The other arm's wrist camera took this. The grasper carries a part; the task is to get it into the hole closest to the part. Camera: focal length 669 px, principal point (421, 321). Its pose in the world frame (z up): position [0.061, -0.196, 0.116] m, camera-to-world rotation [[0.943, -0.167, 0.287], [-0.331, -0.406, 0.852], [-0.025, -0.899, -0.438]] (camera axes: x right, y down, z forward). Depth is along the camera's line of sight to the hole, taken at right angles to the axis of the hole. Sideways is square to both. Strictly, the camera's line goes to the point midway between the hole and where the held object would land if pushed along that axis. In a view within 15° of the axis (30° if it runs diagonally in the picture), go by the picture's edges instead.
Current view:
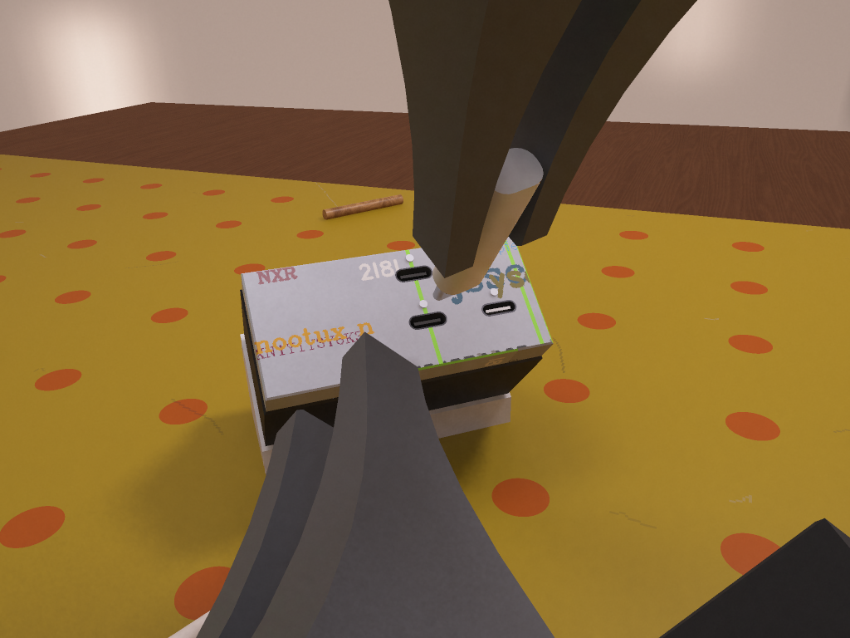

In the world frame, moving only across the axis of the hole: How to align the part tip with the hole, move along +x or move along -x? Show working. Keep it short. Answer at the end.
Move right ≈ -1.3 mm, along [0.76, -0.49, -0.43]
Move farther from the camera ≈ -1.1 mm, along [0.65, 0.57, 0.50]
x: -1.3 × 0.76 + -1.1 × 0.65 = -1.7 mm
So: -x
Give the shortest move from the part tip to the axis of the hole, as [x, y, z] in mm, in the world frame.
[-1.7, 0.0, 0.0]
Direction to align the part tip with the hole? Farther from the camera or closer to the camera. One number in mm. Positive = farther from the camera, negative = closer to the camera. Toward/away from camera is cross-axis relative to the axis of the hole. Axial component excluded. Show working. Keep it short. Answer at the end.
Tip at (449, 291), hole at (428, 320)
Gap along the axis ≈ 14.9 mm
Pushed straight in, it lands at (434, 319)
Its miss has a component of 4.0 px farther from the camera
Scale that way ≈ 3.72 px/mm
Offset = 4.0 / 3.72 = 1.1 mm
So: -1.1
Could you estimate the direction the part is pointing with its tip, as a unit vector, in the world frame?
[0.00, 0.66, -0.75]
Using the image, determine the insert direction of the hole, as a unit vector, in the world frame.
[0.00, 0.66, -0.75]
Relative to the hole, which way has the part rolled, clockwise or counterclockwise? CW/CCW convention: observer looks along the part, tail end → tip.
counterclockwise
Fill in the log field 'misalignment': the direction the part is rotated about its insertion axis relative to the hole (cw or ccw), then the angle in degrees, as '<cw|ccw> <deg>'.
ccw 14
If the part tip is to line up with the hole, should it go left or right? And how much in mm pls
left, 1.3 mm
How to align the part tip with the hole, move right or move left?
left
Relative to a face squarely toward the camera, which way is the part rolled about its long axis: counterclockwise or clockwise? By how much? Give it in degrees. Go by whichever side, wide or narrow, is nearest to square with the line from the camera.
clockwise, 35°
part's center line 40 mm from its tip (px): (506, 181)
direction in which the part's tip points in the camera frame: [-0.20, 0.41, 0.89]
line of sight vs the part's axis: 31°
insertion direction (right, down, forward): [-0.20, 0.41, 0.89]
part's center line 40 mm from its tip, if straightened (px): (506, 181)
